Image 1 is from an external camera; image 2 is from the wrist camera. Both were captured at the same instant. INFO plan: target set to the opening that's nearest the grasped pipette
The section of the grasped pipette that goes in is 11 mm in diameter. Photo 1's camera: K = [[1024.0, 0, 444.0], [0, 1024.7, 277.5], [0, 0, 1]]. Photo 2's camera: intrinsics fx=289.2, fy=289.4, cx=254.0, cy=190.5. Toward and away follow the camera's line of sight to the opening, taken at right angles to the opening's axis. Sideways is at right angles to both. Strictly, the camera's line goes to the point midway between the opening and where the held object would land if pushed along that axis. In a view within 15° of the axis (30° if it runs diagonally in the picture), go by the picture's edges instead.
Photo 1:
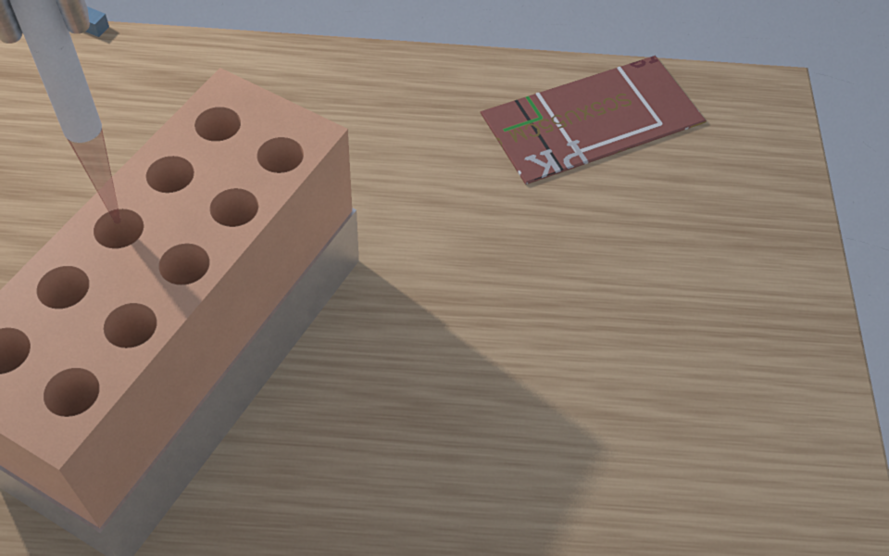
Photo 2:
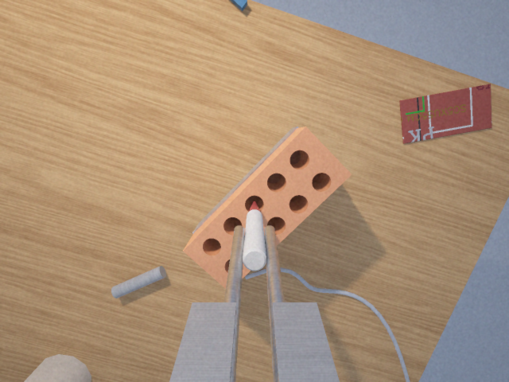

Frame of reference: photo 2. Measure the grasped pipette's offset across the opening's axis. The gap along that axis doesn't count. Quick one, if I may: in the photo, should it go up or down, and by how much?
Down, 2.4 mm
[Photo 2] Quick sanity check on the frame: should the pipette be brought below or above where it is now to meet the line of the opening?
Below
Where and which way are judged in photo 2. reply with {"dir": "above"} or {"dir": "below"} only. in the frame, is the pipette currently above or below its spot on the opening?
{"dir": "above"}
